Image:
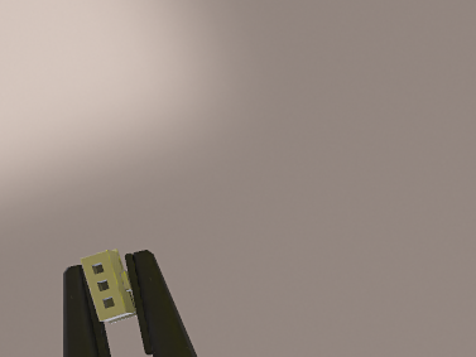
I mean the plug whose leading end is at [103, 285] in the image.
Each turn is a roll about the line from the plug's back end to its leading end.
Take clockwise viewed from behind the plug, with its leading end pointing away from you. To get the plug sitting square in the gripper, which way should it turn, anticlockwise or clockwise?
Anticlockwise
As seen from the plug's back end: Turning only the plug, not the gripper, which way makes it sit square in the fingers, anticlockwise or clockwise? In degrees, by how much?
5° anticlockwise
